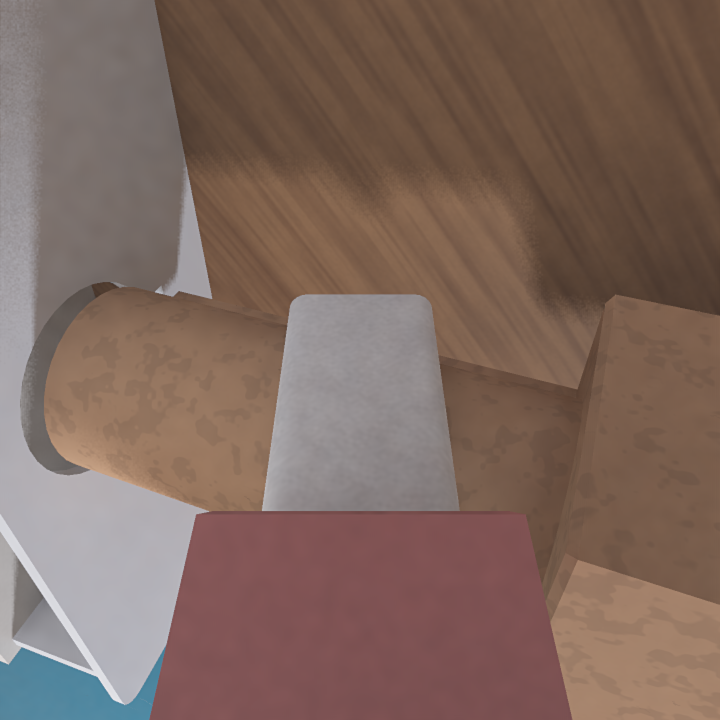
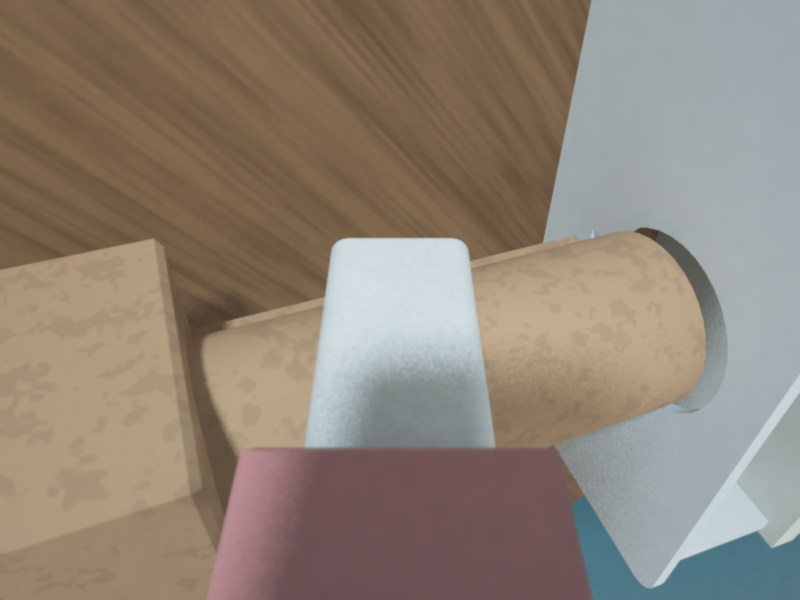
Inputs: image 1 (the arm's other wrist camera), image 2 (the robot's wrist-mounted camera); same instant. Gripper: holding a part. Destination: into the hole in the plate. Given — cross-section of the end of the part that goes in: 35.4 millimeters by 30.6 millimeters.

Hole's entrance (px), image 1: (97, 378)
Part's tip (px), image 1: (115, 376)
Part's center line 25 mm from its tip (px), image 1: (248, 416)
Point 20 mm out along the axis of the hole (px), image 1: (204, 406)
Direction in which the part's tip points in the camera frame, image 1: [-0.93, -0.24, 0.27]
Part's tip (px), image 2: (636, 318)
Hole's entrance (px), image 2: (653, 320)
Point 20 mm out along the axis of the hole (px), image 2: (550, 348)
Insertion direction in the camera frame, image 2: [0.95, -0.22, 0.23]
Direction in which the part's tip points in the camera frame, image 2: [0.93, -0.24, 0.27]
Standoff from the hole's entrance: 0.0024 m
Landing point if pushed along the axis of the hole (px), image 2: (648, 314)
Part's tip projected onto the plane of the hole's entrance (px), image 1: (103, 373)
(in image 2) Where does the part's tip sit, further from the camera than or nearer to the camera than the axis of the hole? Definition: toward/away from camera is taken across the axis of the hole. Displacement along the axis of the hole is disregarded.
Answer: Further
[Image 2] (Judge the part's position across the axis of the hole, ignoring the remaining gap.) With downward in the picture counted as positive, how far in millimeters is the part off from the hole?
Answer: -1.2 mm
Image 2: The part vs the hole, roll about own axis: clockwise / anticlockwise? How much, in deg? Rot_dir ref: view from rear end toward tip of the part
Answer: Anticlockwise, 1 deg
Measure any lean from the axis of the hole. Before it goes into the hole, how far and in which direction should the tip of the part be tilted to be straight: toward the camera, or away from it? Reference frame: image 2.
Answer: 2° toward the camera
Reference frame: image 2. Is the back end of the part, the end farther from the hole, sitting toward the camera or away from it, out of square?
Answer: Toward the camera
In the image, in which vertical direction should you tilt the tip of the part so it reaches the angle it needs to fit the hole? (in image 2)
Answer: Down
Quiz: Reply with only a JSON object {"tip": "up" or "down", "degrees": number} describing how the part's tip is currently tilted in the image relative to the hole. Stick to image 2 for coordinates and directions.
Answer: {"tip": "up", "degrees": 2}
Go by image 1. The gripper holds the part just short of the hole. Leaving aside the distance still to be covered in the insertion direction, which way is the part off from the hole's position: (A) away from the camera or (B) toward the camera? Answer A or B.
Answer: A
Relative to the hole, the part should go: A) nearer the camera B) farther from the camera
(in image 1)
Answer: A
